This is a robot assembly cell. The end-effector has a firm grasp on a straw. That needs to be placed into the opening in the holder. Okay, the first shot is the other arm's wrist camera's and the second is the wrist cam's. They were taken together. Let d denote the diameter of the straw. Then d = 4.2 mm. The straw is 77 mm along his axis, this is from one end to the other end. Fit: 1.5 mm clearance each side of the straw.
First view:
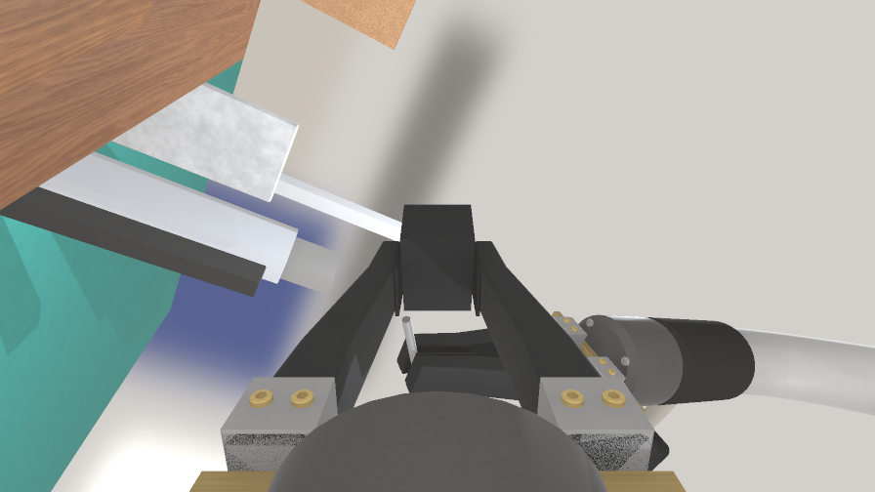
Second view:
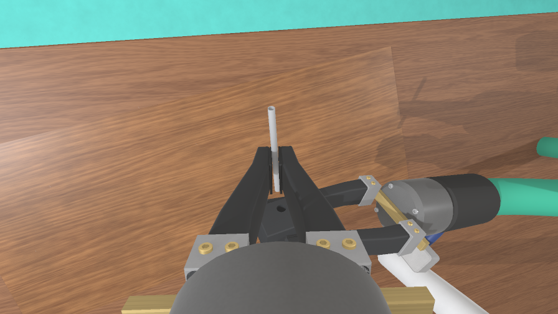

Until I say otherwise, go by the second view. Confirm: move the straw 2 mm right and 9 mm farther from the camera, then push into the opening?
No. That move goes the wrong way. Tilt the straw's tail end 7° farther from the camera, pivoting on its tip. Shift the straw 2 mm right and 9 mm closer to the camera. Then slide it straight in.
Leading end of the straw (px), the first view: (406, 319)
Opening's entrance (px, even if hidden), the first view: (425, 299)
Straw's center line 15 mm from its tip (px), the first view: (410, 340)
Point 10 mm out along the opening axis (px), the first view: (426, 316)
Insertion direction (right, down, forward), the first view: [0.00, -0.82, -0.57]
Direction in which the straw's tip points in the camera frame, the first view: [-0.10, -0.78, -0.62]
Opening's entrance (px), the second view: (281, 208)
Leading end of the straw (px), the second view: (277, 189)
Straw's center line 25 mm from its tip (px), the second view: (275, 168)
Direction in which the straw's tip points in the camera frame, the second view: [0.04, 0.68, 0.73]
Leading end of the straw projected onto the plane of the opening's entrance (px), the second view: (277, 199)
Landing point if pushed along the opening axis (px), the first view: (405, 301)
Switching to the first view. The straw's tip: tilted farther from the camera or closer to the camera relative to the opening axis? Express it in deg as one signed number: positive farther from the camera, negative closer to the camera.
-3
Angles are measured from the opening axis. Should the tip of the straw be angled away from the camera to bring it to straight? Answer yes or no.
yes
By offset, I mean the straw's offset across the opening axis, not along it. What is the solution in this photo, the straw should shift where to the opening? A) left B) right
B
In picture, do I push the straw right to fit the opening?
Yes
